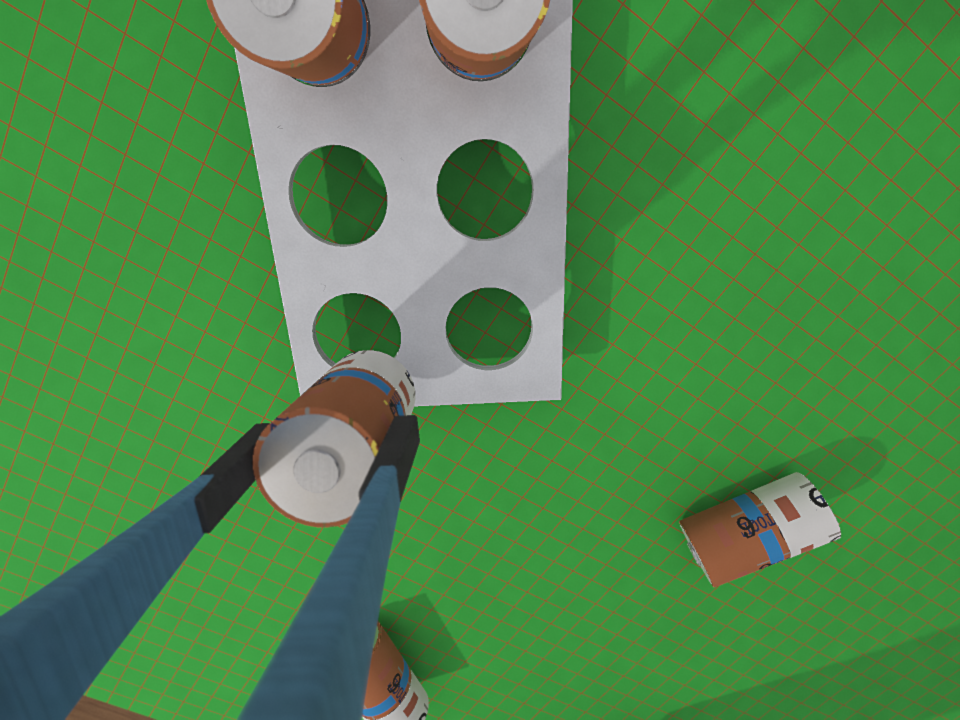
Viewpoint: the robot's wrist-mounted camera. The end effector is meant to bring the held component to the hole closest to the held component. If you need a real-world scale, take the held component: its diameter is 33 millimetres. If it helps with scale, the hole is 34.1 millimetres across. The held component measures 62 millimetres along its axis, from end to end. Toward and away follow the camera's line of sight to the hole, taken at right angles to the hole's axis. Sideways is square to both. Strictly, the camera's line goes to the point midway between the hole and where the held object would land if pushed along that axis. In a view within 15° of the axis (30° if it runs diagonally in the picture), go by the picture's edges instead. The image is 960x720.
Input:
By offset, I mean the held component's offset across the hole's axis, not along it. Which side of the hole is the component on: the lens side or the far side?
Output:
the far side
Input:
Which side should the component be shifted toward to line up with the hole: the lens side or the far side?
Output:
the lens side
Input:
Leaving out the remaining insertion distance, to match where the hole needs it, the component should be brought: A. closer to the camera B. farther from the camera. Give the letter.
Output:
A
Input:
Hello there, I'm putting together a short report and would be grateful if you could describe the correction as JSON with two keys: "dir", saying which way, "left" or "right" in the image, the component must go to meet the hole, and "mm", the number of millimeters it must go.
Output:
{"dir": "left", "mm": 13.5}
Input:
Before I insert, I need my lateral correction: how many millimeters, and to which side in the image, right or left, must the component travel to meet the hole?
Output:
13.5 mm, left
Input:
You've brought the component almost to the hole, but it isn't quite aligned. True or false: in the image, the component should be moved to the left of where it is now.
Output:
True
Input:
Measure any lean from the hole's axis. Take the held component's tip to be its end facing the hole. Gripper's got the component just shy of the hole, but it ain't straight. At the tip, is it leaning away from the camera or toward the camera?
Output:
Away
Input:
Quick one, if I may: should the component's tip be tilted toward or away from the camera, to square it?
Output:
Toward
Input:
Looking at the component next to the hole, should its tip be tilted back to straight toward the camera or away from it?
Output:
Its tip should be tilted back toward the camera.
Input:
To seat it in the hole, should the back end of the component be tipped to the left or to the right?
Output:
right
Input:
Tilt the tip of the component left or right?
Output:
Left
